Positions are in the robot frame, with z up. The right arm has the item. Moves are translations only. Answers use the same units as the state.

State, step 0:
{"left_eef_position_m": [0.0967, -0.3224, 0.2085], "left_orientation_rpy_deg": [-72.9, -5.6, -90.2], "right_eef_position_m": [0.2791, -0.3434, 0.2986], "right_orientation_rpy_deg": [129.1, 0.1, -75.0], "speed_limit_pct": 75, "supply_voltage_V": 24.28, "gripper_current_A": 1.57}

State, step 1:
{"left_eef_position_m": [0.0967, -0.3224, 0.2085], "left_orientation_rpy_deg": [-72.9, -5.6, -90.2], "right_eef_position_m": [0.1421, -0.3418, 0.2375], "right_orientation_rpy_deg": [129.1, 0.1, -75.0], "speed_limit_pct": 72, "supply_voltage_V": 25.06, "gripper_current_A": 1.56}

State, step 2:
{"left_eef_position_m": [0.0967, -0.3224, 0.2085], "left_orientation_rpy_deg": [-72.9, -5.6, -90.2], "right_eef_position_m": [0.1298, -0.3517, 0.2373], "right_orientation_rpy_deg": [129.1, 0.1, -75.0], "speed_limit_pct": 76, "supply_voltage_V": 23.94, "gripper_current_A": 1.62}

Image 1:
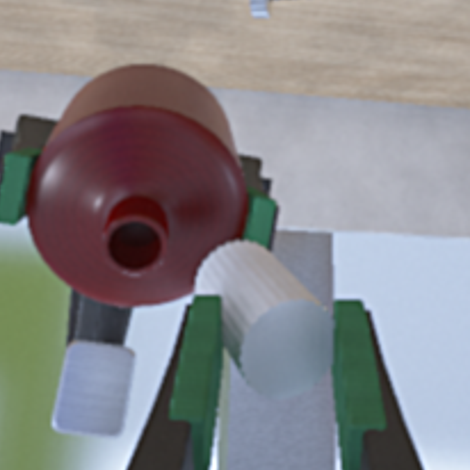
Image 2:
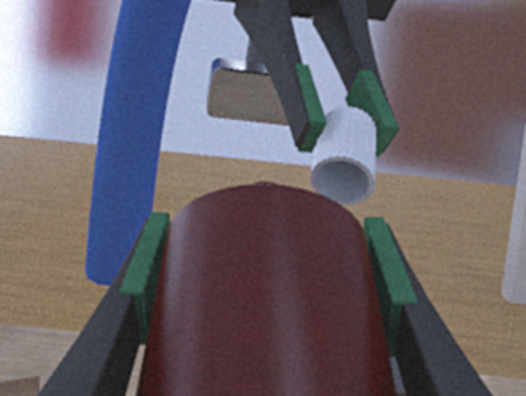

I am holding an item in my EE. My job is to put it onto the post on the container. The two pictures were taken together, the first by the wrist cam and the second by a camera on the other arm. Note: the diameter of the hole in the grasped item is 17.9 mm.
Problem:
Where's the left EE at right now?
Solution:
[0.0967, -0.3224, 0.2085]

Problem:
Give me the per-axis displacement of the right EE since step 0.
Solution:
[-0.1493, -0.0083, -0.0613]
